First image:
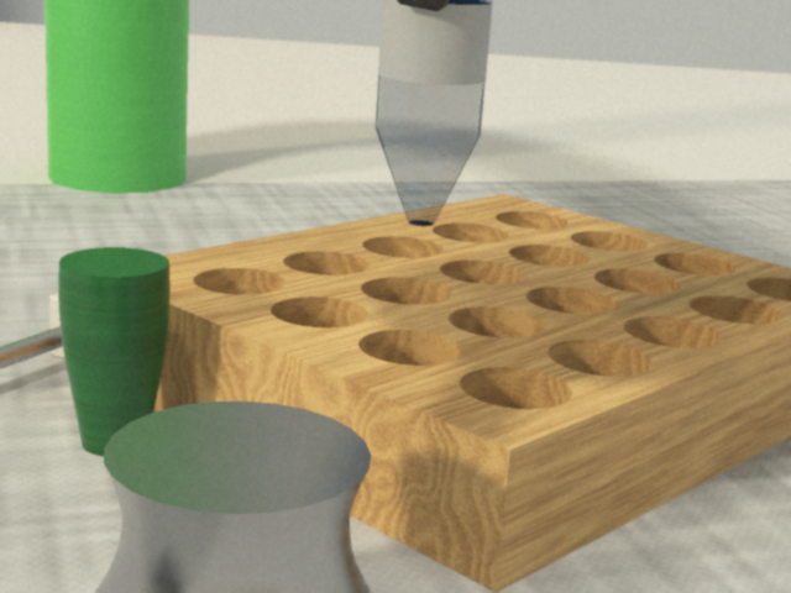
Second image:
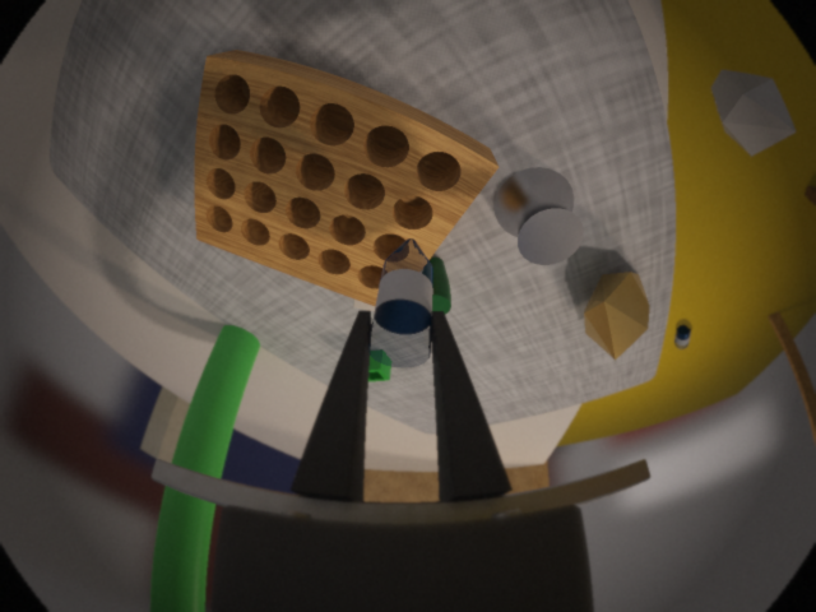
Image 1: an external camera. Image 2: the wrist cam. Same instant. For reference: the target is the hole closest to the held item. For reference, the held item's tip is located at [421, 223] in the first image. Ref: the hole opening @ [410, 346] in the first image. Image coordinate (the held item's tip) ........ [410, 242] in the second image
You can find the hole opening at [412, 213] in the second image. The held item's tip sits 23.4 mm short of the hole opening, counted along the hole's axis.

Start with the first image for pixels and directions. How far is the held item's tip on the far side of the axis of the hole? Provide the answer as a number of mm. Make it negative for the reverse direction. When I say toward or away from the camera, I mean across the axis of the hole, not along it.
-0.8

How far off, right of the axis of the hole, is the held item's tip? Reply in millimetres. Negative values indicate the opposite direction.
+0.3
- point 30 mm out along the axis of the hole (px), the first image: [422, 185]
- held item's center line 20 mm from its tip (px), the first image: [429, 109]
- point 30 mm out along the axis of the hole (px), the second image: [407, 254]
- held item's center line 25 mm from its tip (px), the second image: [406, 287]
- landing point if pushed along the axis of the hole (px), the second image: [414, 212]
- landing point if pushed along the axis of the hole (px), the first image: [411, 348]

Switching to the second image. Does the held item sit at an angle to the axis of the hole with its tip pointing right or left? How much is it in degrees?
0°
